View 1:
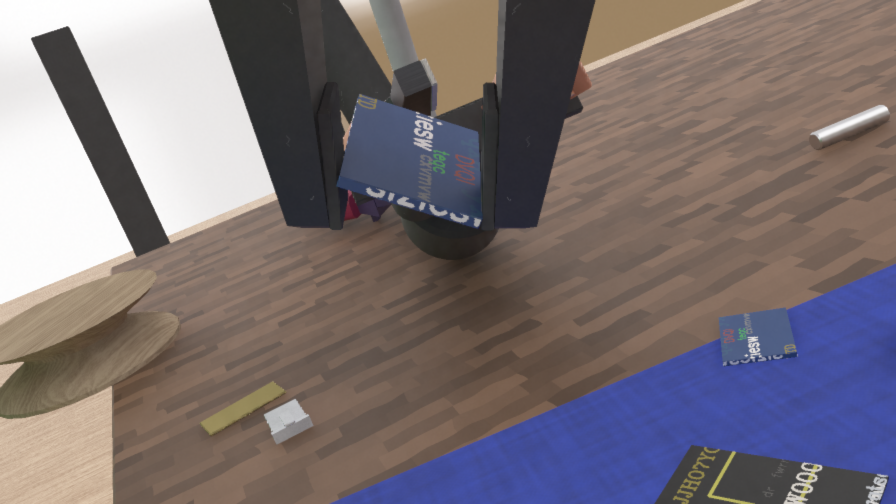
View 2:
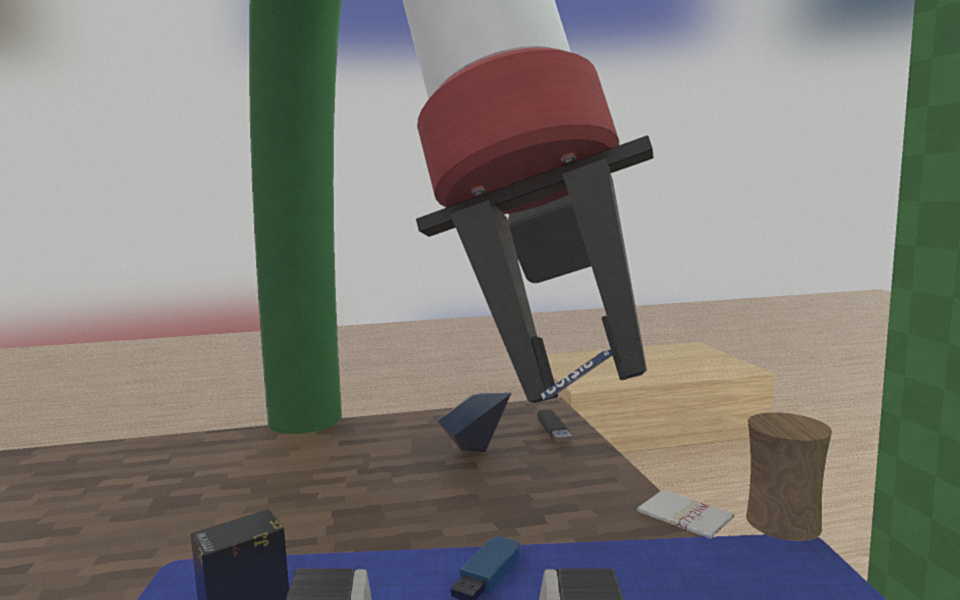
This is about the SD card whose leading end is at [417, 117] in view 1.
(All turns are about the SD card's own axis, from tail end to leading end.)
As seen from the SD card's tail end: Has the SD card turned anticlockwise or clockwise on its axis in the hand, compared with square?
clockwise
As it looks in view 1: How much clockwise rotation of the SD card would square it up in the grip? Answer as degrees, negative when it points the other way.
-19.2
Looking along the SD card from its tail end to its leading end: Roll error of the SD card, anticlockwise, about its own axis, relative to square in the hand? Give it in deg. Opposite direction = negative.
-19.2
